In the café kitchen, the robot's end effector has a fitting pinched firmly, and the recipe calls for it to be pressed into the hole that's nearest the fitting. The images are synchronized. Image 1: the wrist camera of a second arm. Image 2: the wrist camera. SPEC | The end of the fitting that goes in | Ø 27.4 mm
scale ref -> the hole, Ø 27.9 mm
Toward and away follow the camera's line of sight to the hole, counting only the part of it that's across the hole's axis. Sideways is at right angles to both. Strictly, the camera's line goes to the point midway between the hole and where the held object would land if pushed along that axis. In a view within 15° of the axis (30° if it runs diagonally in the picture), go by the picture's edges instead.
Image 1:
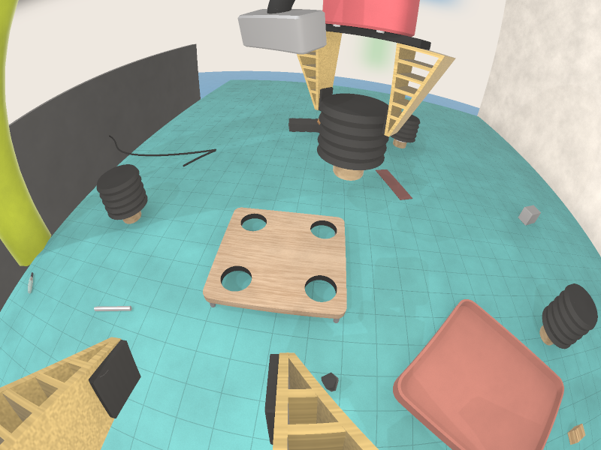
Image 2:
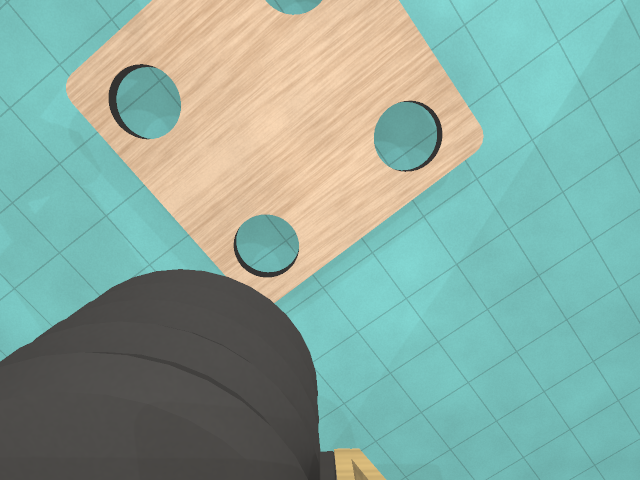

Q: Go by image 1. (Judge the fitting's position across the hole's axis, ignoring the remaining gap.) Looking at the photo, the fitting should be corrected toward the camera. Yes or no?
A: Yes
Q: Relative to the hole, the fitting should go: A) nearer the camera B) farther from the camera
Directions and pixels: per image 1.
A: A
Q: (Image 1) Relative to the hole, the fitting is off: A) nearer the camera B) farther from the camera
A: B
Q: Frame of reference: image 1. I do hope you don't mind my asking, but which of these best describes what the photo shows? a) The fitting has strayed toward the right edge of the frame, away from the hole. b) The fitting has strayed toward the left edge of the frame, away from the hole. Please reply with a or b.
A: a
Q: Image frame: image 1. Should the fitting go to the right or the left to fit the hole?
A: It should go to the left.
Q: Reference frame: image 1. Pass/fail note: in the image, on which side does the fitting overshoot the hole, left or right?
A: Right
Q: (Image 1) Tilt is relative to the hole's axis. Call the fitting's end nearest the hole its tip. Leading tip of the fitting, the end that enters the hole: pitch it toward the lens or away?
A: Toward the lens
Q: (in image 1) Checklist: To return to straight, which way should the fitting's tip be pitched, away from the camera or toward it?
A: The tip should be pitched 3° toward the camera.
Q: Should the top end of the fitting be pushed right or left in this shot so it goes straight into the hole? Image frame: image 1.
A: Right.
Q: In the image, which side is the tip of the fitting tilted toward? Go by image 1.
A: Right
